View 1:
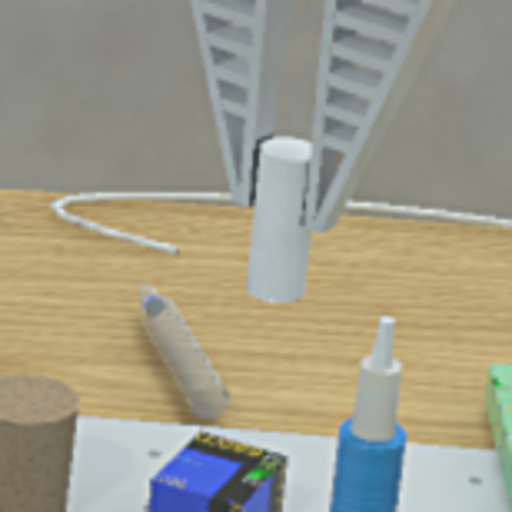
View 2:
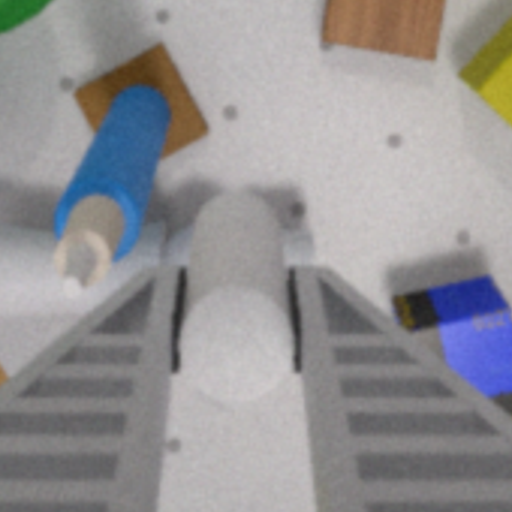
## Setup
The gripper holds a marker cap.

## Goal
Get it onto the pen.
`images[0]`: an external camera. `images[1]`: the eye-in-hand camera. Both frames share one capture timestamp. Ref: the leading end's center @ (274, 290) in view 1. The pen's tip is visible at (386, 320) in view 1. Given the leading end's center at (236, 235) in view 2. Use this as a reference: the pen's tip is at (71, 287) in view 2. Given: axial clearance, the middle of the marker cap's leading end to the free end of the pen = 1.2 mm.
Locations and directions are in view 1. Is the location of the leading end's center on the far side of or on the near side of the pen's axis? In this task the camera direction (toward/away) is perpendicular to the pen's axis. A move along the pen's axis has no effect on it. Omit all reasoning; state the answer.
far side

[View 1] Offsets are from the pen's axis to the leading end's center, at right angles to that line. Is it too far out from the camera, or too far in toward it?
Too far out from the camera, 6 mm.

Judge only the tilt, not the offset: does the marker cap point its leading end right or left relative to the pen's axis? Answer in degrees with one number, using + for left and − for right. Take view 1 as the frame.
0.5

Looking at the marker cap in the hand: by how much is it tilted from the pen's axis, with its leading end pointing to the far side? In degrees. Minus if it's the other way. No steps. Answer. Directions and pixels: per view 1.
-0.7
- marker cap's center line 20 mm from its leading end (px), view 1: (284, 205)
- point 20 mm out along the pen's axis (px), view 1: (397, 235)
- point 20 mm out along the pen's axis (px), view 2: (44, 352)
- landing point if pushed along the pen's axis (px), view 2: (236, 232)
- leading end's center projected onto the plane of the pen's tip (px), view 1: (274, 295)

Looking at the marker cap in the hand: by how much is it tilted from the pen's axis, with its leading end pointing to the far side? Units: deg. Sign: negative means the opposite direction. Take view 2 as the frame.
-0.9

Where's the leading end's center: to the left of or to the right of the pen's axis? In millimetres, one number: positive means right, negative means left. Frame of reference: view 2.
22

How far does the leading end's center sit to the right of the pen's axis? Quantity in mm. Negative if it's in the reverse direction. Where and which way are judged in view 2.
22
